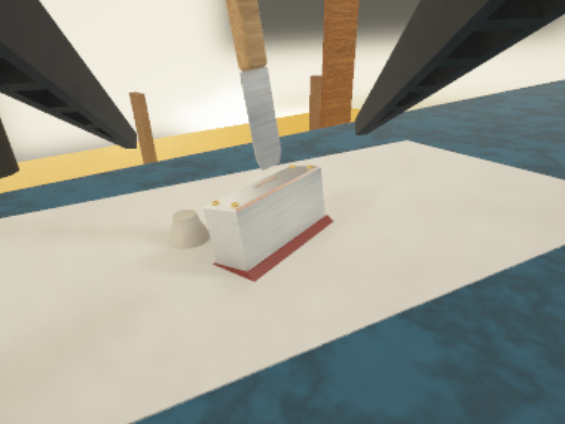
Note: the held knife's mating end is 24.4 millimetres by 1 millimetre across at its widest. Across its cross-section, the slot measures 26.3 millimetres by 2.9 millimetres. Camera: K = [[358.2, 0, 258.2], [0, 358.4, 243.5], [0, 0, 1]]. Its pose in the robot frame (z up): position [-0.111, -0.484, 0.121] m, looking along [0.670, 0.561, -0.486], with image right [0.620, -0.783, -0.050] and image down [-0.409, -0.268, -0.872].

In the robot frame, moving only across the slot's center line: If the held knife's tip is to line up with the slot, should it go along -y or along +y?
+y
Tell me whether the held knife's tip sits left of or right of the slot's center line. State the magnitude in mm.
Right, 4 mm
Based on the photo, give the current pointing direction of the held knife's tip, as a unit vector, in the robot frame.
[0.04, -0.15, -0.99]
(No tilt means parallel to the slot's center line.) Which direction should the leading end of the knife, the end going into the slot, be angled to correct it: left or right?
left
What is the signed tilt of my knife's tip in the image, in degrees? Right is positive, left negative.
2°
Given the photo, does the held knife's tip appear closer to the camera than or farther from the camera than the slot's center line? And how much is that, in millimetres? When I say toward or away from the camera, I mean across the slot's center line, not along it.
Can't tell exactly from this view: probably between 17 mm closer and 0 mm. I'd look again from closer, or from another side.
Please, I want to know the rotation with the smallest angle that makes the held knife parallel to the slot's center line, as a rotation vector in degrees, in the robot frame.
[1, 2, 0]
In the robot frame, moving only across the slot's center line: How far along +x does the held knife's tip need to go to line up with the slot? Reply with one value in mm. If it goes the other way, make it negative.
0
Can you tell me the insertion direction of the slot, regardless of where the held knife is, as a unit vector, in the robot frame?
[0.00, -0.14, -0.99]
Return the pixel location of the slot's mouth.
(266, 181)
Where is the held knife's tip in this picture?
(271, 166)
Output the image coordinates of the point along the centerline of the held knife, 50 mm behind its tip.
(256, 84)
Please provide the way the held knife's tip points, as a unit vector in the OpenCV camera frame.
[0.19, 0.89, 0.42]
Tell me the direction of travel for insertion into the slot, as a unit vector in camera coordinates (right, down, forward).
[0.16, 0.90, 0.41]
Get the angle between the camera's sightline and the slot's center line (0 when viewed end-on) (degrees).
76°
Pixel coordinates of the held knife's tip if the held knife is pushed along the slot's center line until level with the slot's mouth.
(273, 181)
